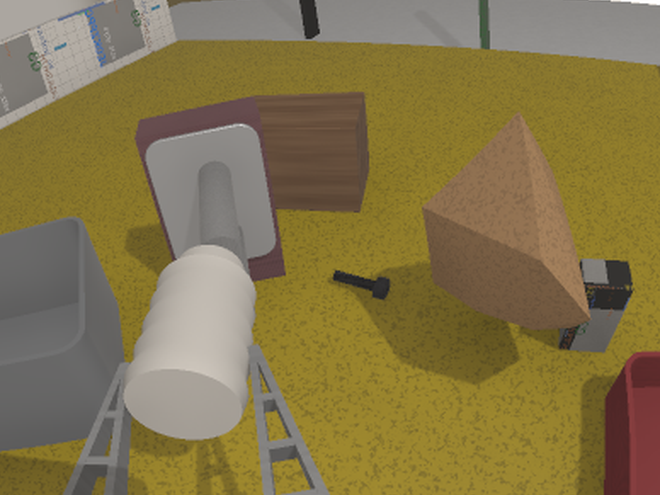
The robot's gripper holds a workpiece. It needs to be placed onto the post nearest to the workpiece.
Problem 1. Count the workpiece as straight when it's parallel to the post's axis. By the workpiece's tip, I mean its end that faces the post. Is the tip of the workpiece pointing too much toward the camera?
No

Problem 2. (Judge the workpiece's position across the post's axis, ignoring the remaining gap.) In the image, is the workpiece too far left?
Yes

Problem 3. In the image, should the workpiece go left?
No

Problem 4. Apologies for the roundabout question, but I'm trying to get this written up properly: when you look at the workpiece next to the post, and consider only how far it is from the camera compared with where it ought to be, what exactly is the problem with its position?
It's too far from the camera

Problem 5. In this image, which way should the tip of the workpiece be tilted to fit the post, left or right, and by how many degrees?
Left, 8 degrees

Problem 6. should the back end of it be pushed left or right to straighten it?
right
